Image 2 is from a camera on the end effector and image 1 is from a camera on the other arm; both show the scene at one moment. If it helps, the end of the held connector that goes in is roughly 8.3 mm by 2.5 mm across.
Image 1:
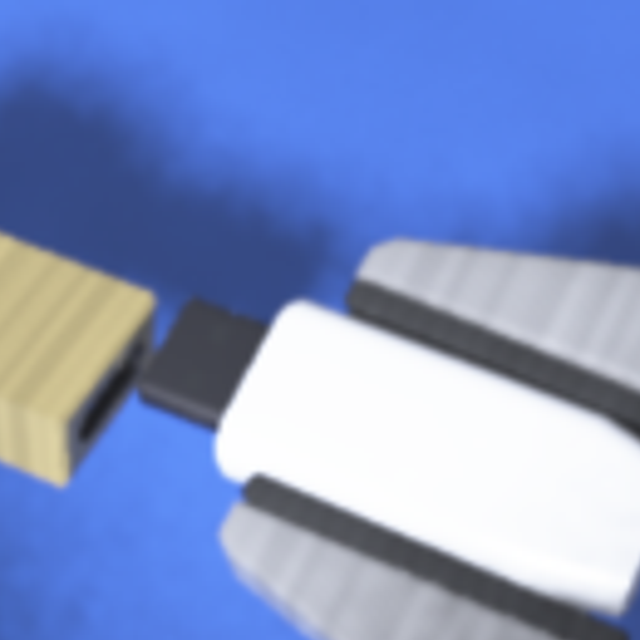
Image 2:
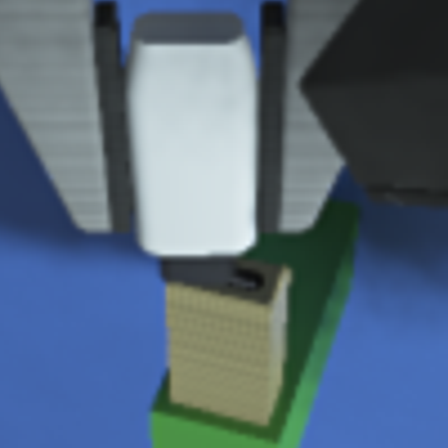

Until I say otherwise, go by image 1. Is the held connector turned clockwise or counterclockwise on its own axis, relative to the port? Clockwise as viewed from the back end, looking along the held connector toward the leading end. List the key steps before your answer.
Across its leading end, its midline runs from (136, 400) to (192, 297)
Matched to the port, that would run from (134, 389) to (194, 308)
So it's rolled about 17° counterclockwise
Answer: counterclockwise
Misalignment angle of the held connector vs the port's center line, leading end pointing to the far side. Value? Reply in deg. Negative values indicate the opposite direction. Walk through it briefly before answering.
If it were straight, the held connector would be seen about 71° from end-on
It's seen about 70° from end-on
Its back end leans 71 - 70 = 1° to the near side, so its leading end points to the far side
Answer: 1
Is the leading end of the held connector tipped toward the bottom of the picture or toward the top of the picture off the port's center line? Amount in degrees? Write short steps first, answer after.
Leading end at (164, 348)
30 mm back along its center line: (585, 515)
If it were straight, that would be at (583, 523)
The difference has a component of 7.6 px toward the top of the picture
At about 15.91 px/mm, that's 7.6 / 15.91 = 0.5 mm
Its back end leans asin(0.5 / 30) = 1° that way, so its leading end points toward the bottom of the picture
Answer: down, 1°
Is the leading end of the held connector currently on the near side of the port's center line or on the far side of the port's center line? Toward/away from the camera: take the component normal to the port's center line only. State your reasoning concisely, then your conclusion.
Image 1: leading end at (164, 348), port at (112, 392)
Image 2: leading end at (197, 276), port at (227, 274)
Let g be the gap along the axis, d the offset away from image 1's camera, and s the offset downward in image 1
s ≈ -4.0 mm
In image 1 it looks 2.1 mm out along the axis: 0.94 g + 0.34 d = 2.1
In image 2 it looks -0.2 mm out along the axis: 0.66 g + 0.71 d + 0.25 s = -0.2
Solving: g = 2.8 mm, d = -1.4 mm
Answer: near side
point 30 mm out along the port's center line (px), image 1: (522, 566)
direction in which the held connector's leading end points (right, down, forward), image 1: [-0.88, -0.39, 0.27]
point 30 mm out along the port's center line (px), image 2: (227, 66)
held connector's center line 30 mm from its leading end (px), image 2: (189, 68)
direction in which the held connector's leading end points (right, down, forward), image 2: [0.01, 0.59, 0.81]
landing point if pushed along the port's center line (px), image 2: (197, 292)
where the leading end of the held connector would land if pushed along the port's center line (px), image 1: (128, 333)
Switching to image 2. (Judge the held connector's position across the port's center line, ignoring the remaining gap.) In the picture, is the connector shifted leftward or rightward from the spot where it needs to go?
It's shifted leftward.
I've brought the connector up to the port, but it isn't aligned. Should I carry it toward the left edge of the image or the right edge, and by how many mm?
The right edge, 3.3 mm
